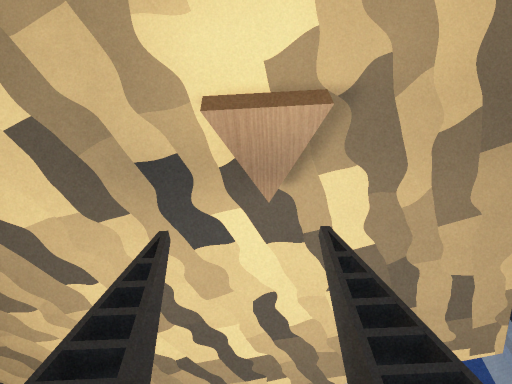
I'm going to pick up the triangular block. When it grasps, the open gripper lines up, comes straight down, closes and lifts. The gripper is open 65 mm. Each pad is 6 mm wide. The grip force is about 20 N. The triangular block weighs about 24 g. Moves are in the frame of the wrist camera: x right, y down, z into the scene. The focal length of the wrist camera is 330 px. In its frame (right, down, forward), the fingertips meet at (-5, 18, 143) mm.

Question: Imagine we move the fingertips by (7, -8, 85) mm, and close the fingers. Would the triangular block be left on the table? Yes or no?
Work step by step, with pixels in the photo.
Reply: Open fingertips: (212, 207) and (305, 205)
Their height above the table: 8 mm
Way in: clear.
Between the pads: nothing. They close 9 mm to the side of it.
Answer: Yes

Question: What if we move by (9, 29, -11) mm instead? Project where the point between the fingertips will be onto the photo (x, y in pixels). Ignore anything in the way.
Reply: (266, 309)

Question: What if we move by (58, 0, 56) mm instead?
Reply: (345, 221)
